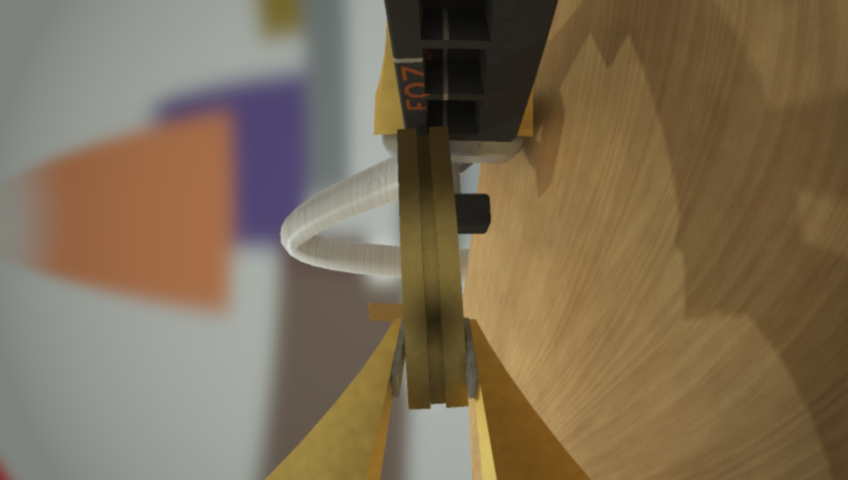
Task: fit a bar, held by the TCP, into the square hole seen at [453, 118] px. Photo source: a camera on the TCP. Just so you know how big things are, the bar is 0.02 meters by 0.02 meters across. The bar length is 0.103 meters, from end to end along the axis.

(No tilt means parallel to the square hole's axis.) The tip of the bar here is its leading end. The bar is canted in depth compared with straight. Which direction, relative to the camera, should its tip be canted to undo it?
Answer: Away from the camera

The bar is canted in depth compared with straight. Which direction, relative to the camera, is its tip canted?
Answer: Toward the camera

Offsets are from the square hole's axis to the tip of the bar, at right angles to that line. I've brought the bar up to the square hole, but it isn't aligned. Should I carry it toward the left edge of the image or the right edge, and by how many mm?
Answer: The right edge, 12.3 mm

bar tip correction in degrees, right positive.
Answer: 4

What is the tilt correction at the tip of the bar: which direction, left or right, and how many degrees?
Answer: Right, 4°

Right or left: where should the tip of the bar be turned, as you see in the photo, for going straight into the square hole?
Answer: right

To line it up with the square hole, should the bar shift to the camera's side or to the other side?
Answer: the camera's side

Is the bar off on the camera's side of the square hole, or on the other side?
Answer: the other side
